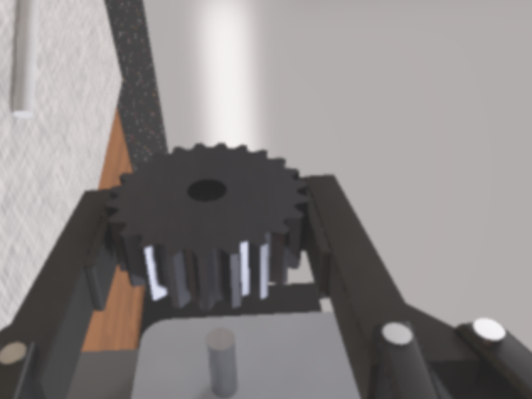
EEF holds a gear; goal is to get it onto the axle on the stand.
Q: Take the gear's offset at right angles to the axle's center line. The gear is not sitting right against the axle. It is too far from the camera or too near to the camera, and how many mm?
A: Too near to the camera, by 3.3 mm.
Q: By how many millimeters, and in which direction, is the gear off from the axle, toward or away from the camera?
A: 3.3 mm toward the camera
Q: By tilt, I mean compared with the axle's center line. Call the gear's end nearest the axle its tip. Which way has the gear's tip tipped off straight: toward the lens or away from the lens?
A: Away from the lens, by 4°.
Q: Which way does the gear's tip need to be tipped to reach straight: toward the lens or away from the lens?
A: Toward the lens, by 4°.
